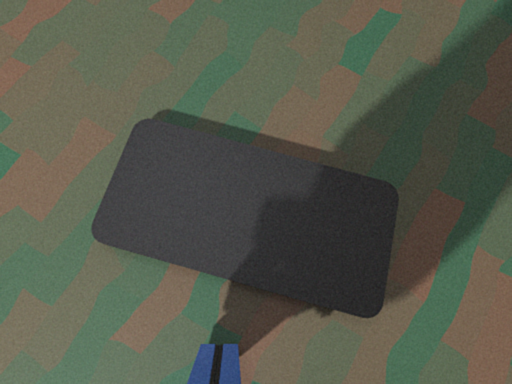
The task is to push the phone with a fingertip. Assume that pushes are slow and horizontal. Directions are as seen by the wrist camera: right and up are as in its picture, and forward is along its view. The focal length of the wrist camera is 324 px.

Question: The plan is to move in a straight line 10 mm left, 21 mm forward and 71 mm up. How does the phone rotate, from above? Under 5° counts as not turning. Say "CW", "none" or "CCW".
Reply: CW

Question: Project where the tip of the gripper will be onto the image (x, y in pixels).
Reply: (204, 194)

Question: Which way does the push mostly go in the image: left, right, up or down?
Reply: up

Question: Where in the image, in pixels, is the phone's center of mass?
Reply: (249, 212)
